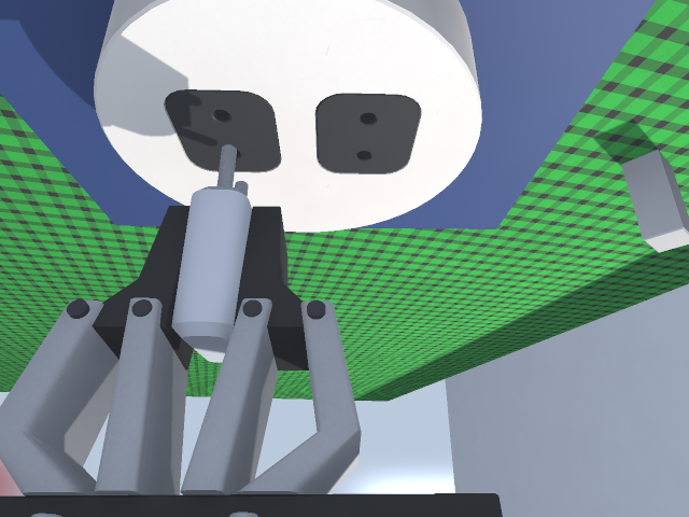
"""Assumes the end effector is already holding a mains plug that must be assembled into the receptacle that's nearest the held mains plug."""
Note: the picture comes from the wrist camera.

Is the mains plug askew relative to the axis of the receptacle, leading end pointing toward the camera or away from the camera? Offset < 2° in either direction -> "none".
none
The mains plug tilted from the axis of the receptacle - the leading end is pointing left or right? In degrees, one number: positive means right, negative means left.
1
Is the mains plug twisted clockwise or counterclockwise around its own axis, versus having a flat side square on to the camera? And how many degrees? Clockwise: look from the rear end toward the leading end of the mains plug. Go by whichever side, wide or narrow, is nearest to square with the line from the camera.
Counterclockwise, 15°
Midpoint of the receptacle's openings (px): (227, 136)
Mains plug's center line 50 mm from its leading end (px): (219, 317)
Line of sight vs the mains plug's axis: 55°
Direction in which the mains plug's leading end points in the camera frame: [-0.01, -0.91, 0.41]
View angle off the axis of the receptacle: 53°
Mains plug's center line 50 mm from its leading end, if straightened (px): (220, 317)
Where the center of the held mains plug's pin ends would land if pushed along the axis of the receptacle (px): (239, 136)
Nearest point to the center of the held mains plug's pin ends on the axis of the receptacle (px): (224, 166)
